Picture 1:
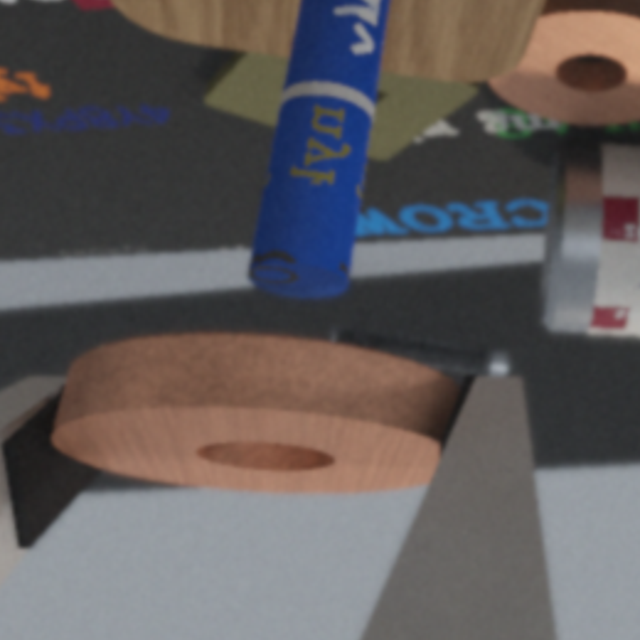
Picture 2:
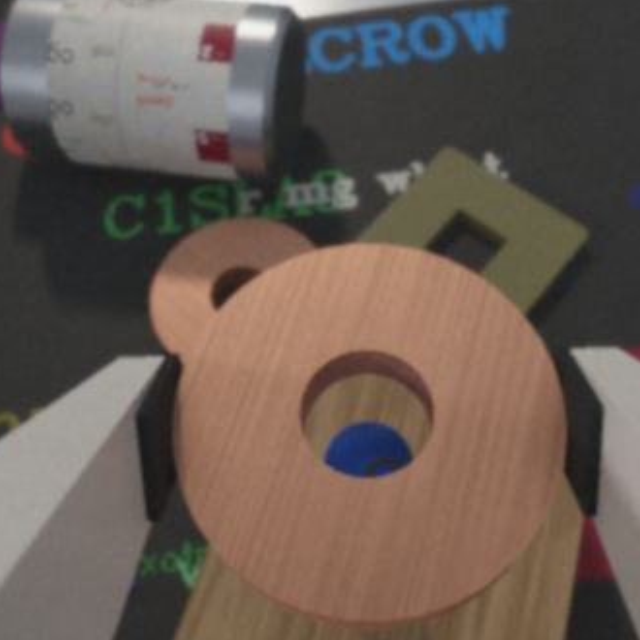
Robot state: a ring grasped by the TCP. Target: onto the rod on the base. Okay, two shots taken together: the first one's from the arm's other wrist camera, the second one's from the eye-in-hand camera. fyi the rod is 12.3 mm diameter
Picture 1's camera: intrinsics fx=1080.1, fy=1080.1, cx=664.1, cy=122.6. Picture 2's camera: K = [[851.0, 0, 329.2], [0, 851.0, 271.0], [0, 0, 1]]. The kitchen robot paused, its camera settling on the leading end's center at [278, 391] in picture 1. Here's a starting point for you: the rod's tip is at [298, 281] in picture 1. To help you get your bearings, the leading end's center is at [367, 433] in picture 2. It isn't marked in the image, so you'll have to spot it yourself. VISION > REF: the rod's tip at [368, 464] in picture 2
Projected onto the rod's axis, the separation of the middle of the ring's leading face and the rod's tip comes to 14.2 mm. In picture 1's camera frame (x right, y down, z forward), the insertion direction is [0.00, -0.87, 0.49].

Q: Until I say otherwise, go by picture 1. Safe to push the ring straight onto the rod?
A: Yes. It's lined up and straight, so guide it straight on.
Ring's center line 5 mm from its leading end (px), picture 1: [270, 434]
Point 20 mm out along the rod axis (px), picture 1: [270, 441]
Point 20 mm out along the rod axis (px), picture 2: [366, 414]
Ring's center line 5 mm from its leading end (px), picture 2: [367, 419]
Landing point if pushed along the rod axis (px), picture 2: [368, 466]
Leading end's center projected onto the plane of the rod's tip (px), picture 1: [297, 280]
